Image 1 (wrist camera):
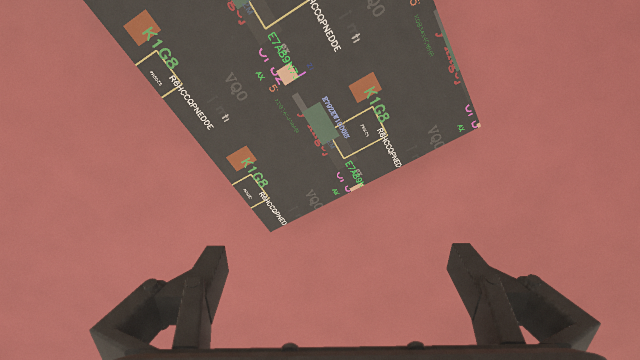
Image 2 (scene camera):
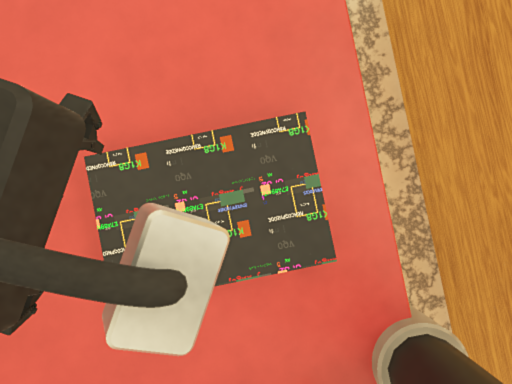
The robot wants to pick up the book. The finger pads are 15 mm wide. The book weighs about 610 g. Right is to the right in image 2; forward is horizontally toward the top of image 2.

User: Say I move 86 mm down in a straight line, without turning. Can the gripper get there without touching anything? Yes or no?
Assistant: No
